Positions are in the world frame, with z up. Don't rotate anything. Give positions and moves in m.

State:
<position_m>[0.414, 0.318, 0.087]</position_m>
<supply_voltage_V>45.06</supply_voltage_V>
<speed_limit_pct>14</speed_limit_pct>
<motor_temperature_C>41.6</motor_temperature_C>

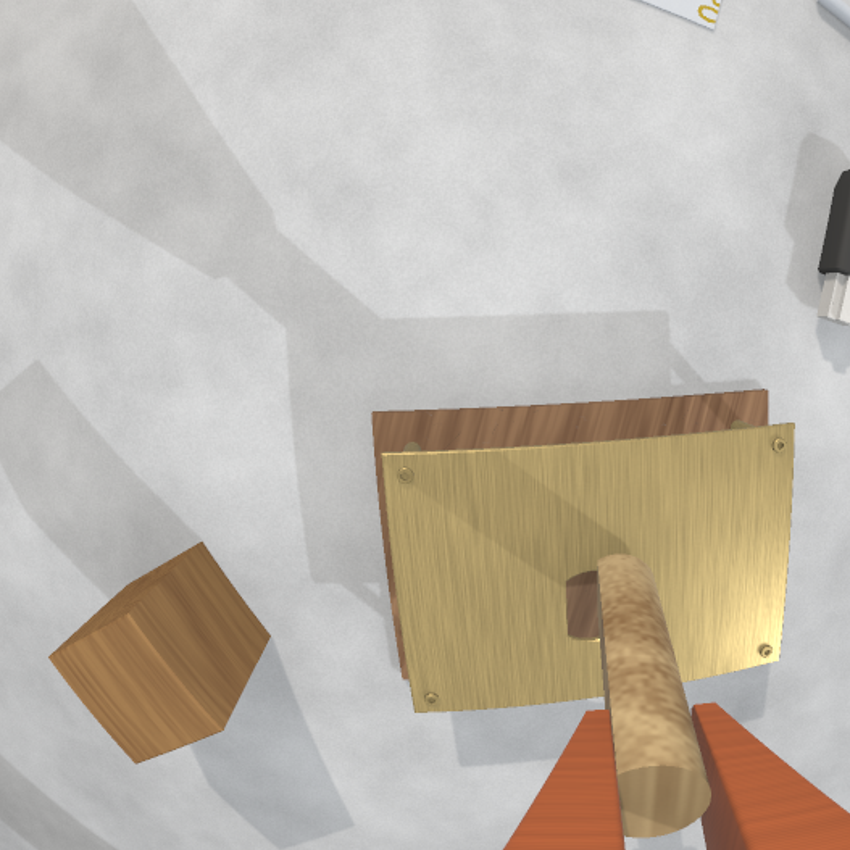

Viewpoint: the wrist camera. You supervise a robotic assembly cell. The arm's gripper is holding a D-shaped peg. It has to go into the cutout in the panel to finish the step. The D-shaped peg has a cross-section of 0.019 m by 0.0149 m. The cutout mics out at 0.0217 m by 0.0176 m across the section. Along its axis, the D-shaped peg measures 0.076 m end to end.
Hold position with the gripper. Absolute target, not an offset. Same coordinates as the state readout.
[0.414, 0.318, 0.087]

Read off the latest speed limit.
14%

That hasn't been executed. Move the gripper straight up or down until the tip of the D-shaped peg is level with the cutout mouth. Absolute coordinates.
[0.414, 0.318, 0.084]
